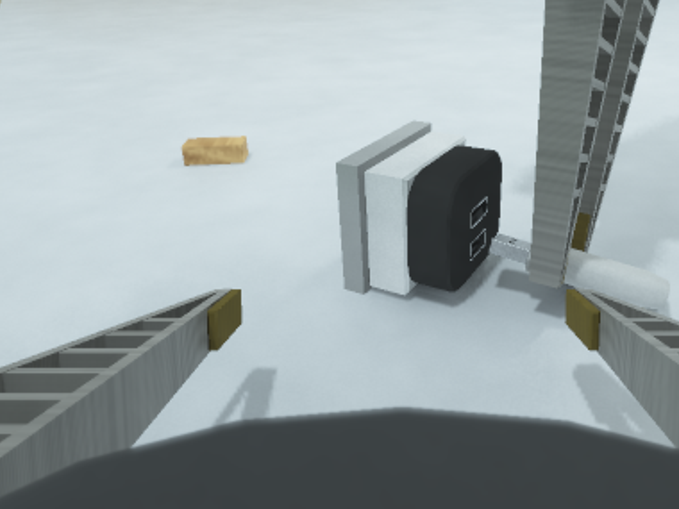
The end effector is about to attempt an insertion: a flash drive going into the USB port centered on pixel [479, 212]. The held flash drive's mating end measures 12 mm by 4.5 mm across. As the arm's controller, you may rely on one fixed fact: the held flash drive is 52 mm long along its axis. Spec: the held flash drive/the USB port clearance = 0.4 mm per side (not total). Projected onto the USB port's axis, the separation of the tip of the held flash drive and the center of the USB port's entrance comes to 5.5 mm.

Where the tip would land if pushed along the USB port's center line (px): [477, 239]
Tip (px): [493, 242]
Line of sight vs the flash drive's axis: 82 degrees
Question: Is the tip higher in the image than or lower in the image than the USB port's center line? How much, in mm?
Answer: Lower, 8 mm
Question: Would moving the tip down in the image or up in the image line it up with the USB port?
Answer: Up
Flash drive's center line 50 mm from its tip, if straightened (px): [662, 278]
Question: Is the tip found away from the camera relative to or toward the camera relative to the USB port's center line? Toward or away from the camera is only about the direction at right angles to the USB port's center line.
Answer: Away
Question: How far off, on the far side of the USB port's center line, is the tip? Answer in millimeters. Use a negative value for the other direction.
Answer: 4
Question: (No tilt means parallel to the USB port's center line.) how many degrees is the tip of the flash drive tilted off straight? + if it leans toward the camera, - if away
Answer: +9°
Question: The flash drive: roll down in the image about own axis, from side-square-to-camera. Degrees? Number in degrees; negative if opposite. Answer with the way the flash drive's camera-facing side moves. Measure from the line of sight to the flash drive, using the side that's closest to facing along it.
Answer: 12
